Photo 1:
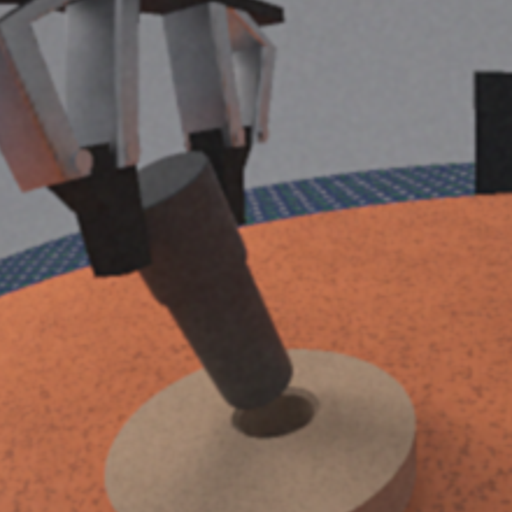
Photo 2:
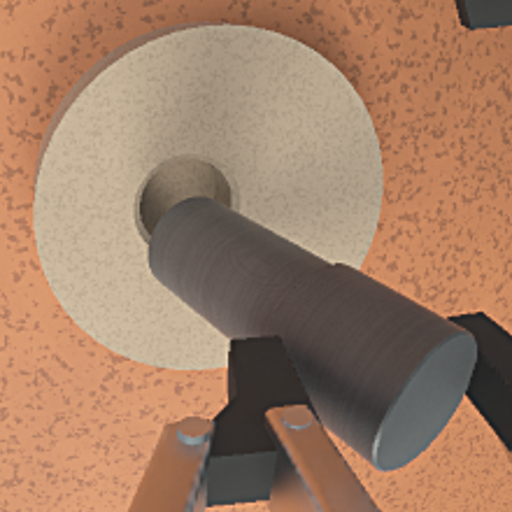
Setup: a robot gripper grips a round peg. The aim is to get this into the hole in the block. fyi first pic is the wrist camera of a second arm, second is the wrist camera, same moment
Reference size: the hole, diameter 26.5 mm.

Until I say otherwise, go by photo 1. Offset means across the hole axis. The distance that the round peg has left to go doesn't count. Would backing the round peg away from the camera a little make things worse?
Yes
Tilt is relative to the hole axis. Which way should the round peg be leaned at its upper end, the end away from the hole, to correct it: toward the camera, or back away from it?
Back away from it
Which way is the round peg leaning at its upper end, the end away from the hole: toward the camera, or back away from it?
Toward the camera
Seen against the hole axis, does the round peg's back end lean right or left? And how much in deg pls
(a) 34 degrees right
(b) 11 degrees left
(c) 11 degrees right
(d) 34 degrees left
b
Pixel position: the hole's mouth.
(275, 410)
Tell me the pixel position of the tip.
(256, 378)
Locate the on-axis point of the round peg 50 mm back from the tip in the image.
(195, 263)
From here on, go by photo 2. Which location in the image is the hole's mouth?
(188, 207)
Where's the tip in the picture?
(190, 243)
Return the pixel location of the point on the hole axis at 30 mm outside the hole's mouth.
(220, 252)
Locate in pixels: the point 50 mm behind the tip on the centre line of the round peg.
(325, 334)
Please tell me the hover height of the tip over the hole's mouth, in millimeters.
11 mm
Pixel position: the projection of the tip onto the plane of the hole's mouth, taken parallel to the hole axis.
(180, 227)
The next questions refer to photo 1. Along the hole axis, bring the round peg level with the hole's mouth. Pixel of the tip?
(262, 405)
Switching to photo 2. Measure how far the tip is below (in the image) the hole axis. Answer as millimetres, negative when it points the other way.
6
